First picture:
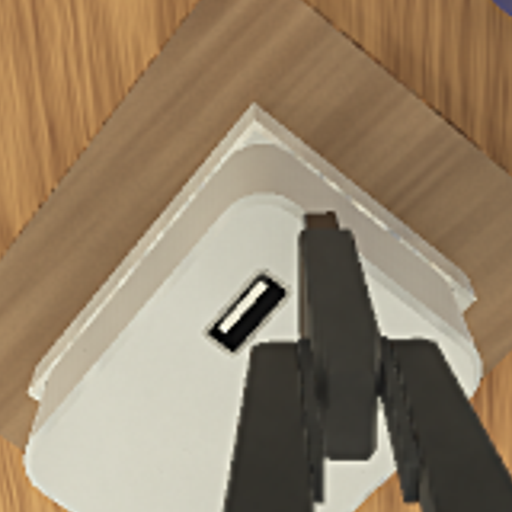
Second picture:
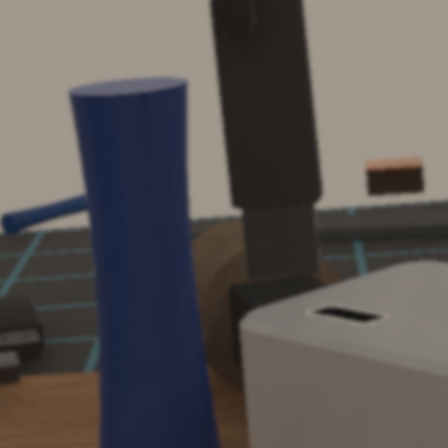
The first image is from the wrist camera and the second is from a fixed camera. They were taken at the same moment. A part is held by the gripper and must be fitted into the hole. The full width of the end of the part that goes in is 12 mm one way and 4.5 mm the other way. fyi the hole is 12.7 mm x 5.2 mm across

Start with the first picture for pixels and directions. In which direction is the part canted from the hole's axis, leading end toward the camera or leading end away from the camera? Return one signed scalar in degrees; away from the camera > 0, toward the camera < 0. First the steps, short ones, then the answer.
Leading end at (319, 253)
50 mm back along its center line: (348, 407)
If it were straight, that would be at (346, 417)
The difference has a component of 10.4 px toward the camera
At about 8.53 px/mm, that's 10.4 / 8.53 = 1.2 mm
Its back end leans asin(1.2 / 50) = 1° that way, so its leading end points away from the camera
=> 1

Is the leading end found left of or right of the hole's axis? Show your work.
Leading end at (319, 253), hole at (247, 312)
Gap along the axis ≈ 4.6 mm
Pushed straight in, it lands at (317, 242)
Its miss has a component of 75.7 px right
Scale that way ≈ 6.94 px/mm
Offset = 75.7 / 6.94 = 10.9 mm
=> Right

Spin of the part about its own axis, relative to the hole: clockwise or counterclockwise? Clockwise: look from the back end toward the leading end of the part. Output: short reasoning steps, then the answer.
Across its leading end, its midline runs from (302, 253) to (335, 252)
Matched to the hole, that would run from (306, 243) to (331, 262)
So it's rolled about 41° counterclockwise
=> Counterclockwise

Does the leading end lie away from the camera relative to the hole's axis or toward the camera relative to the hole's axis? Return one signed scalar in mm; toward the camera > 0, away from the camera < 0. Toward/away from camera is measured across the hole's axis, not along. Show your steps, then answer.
The first picture: leading end at (319, 253), hole at (247, 312)
The second picture: leading end at (285, 273), hole at (347, 314)
Let g be the gap along the axis, d the offset away from the first picture's camera, and s the offset to the right in the first picture
s ≈ 10.9 mm
In the first picture it looks -8.1 mm out along the axis: 0.38 g + 0.92 d - 0.07 s = -8.1
In the second picture it looks 7.3 mm out along the axis: 0.97 g + 0.26 s = 7.3
Solving: g = 4.6 mm, d = -9.9 mm
=> 9.9
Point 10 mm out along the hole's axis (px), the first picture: (247, 340)
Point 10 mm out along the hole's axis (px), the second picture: (342, 253)
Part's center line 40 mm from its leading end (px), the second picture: (260, 35)
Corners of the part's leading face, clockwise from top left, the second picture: (251, 272), (322, 267), (320, 274), (248, 279)
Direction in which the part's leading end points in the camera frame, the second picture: [0.11, 0.99, 0.06]
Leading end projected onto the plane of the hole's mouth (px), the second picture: (287, 301)
